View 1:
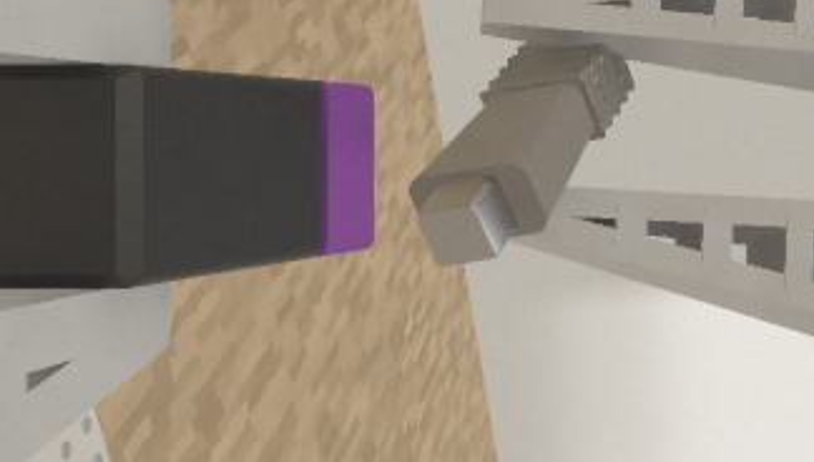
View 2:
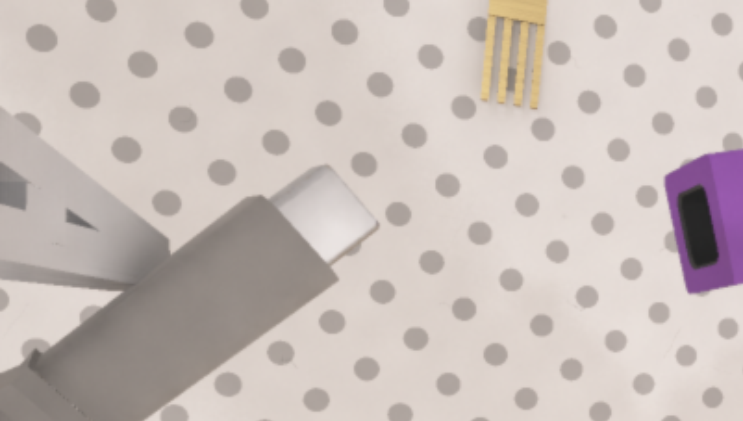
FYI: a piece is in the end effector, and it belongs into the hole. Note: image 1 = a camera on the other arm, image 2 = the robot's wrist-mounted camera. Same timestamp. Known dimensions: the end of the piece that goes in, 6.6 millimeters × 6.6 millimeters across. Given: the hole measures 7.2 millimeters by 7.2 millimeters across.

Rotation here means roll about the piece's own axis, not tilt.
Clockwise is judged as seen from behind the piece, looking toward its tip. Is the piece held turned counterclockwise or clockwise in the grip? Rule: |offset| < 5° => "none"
clockwise
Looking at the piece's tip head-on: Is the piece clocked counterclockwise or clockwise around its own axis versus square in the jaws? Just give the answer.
counterclockwise
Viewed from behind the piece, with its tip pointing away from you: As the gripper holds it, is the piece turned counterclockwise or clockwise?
clockwise
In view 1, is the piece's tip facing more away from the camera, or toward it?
toward
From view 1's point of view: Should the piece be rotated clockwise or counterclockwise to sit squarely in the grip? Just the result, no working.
clockwise
